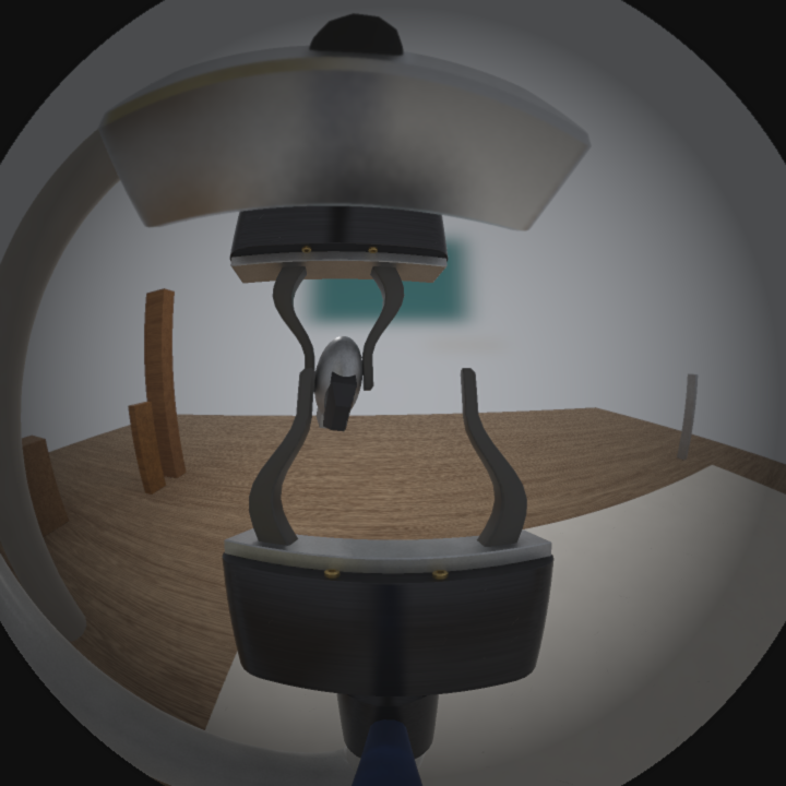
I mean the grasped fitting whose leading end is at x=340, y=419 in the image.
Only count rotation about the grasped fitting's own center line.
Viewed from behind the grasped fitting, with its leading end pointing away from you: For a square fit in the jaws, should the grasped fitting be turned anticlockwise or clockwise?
Clockwise
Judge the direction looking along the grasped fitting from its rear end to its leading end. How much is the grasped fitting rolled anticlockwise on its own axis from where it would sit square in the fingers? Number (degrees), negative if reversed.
12
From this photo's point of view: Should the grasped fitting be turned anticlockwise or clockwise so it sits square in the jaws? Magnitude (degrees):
12° anticlockwise
